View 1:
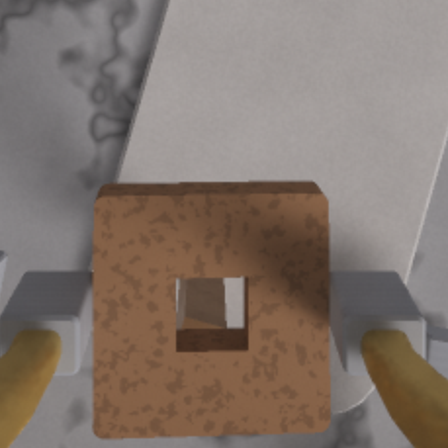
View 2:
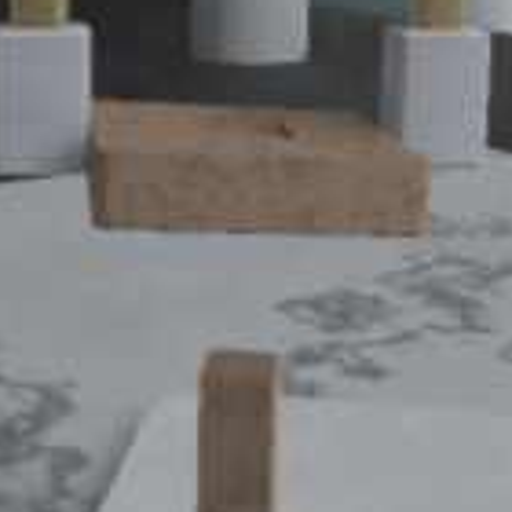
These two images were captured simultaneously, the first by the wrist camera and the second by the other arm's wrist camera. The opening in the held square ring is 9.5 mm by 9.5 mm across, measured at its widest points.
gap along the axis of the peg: 12.8 mm

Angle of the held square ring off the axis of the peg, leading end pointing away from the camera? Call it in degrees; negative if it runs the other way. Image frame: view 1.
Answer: 1

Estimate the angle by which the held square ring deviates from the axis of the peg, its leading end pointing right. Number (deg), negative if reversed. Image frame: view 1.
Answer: -3
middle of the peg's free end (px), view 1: [199, 344]

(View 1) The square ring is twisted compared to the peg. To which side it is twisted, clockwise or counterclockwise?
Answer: Counterclockwise

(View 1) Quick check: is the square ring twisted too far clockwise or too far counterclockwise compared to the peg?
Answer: counterclockwise
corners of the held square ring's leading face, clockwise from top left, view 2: [84, 161], [348, 170], [429, 239], [91, 230]
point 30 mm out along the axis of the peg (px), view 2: [248, 46]
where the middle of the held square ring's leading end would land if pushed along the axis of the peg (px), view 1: [209, 260]
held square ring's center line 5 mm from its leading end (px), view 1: [211, 308]
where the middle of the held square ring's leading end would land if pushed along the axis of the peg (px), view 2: [236, 315]
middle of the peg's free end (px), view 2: [240, 364]

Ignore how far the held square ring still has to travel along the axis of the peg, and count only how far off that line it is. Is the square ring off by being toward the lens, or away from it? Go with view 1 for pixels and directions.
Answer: Toward the lens, 12.9 mm.

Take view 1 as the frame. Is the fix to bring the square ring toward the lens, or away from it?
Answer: Away from the lens, 12.9 mm.
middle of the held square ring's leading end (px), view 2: [239, 196]

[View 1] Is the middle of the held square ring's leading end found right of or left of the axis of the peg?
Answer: right
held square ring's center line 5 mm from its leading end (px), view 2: [242, 148]
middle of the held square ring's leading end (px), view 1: [209, 293]

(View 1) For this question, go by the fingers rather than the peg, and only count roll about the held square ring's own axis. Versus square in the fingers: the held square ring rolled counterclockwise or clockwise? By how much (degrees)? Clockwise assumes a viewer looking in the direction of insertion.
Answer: 0°
